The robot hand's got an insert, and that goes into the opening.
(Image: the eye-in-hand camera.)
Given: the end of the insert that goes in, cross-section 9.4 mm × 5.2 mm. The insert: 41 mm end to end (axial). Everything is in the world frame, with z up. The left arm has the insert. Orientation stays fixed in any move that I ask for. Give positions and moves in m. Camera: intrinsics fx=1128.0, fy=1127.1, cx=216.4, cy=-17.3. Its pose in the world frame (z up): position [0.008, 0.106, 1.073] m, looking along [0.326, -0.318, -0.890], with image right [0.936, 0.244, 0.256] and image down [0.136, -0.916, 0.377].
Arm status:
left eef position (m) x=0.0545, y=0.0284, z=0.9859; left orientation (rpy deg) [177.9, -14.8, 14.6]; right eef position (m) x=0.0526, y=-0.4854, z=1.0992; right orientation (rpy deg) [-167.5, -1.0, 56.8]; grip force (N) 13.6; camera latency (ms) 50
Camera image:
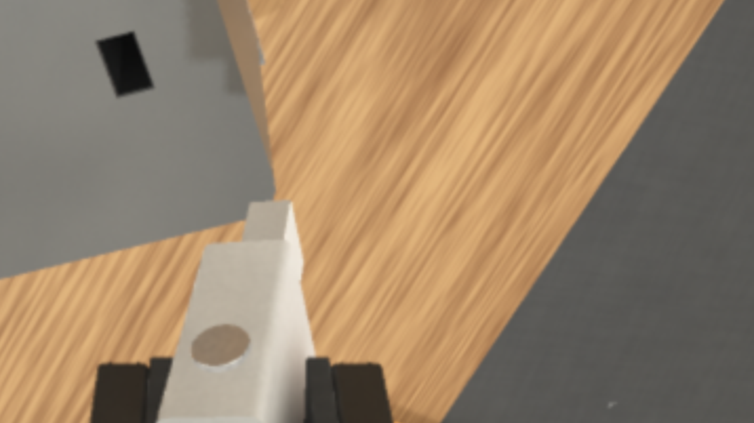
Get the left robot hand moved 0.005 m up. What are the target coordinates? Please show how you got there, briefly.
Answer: Now at x=0.0545, y=0.0284, z=0.9859
Move by x=0.0000, y=0.0000, z=0.0050
x: 0.0545 + 0.0000 = 0.0545
y: 0.0284 + 0.0000 = 0.0284
z: 0.9859 + 0.0050 = 0.9909
Answer: x=0.0545, y=0.0284, z=0.9909
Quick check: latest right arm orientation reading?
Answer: [-167.5, -1.0, 56.8]
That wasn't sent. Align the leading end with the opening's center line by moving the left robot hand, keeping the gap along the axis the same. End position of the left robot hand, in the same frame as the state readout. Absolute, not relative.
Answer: x=0.0336, y=0.0304, z=0.9818
